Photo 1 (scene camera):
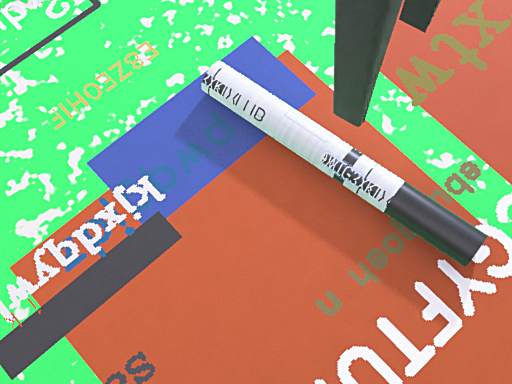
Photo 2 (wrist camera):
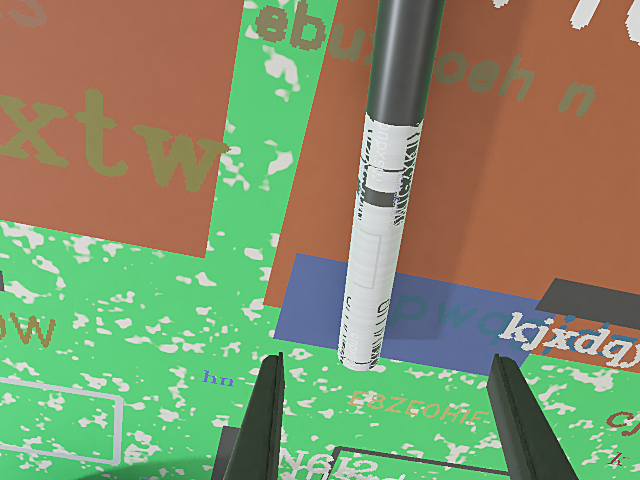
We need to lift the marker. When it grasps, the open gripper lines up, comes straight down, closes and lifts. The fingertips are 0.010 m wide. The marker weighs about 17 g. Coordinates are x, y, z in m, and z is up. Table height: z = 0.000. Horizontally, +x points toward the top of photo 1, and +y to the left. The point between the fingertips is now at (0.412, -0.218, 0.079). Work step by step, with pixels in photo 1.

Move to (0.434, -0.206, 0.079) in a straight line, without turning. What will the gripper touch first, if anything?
Path of the gripper's tip: (382, 68) to (342, 17)
Height above the table: 0.079 m to 0.079 m
Nothing is in the way.
Answer: Nothing
